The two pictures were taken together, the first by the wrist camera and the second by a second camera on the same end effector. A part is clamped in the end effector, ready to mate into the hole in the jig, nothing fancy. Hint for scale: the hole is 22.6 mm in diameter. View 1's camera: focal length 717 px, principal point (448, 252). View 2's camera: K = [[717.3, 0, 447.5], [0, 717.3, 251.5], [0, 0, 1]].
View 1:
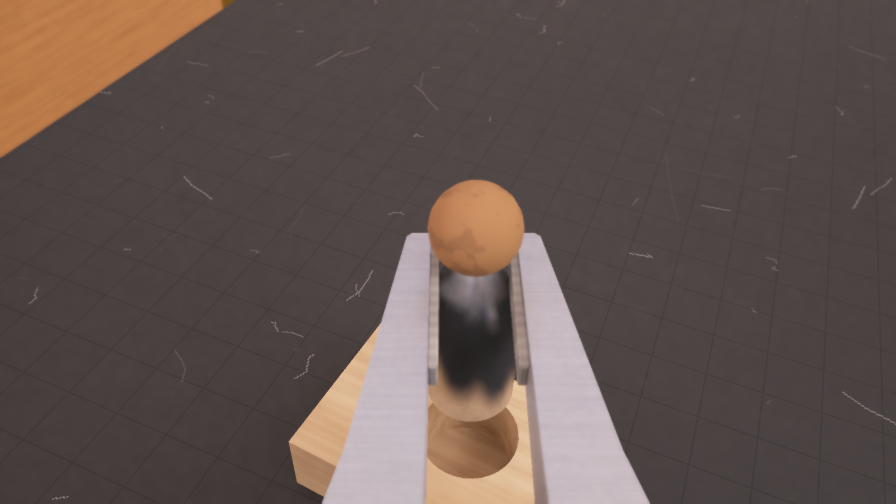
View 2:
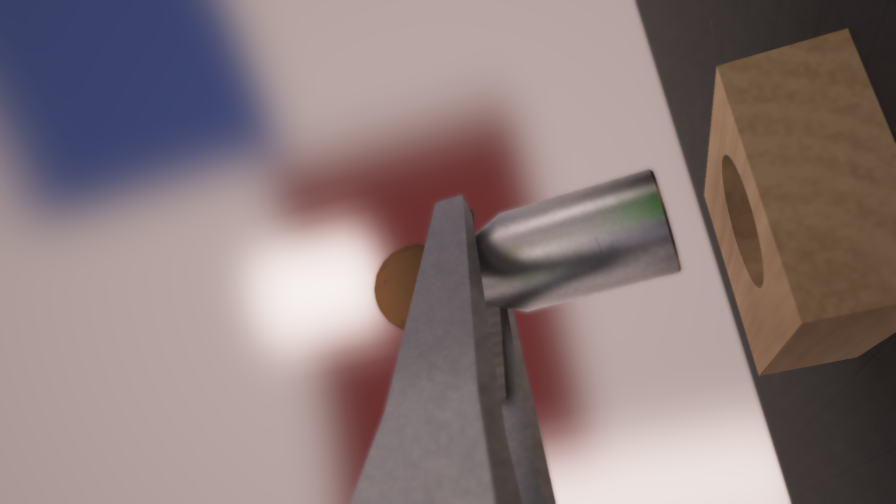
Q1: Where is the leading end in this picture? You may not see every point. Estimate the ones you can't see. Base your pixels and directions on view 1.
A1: (470, 386)

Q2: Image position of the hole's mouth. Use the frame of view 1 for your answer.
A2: (468, 432)

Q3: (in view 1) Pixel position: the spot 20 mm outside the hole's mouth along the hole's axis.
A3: (475, 380)

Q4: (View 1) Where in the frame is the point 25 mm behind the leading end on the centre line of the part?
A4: (472, 310)

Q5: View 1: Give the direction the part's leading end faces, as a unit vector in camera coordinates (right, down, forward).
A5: [0.00, 0.72, 0.69]

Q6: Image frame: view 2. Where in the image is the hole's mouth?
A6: (741, 221)

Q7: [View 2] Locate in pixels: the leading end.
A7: (666, 220)

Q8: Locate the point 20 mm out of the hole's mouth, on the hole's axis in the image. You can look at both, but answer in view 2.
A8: (619, 250)

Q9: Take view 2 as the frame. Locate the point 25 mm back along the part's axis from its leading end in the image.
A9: (528, 258)

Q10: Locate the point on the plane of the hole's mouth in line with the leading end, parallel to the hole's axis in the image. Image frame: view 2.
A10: (733, 203)

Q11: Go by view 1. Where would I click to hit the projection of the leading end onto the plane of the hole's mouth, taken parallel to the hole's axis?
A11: (467, 414)

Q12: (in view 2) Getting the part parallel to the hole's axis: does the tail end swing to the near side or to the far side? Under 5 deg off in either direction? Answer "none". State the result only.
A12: none

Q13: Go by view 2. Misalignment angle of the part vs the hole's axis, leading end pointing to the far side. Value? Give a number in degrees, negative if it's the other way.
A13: -2

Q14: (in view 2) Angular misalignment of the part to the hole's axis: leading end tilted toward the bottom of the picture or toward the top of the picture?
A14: up

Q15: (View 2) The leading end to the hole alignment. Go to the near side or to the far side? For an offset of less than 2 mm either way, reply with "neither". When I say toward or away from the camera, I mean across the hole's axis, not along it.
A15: near side

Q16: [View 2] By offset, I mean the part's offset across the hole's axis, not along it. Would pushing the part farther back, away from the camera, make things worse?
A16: Yes

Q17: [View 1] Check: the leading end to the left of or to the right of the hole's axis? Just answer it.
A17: left

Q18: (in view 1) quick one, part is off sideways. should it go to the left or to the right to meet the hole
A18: to the right
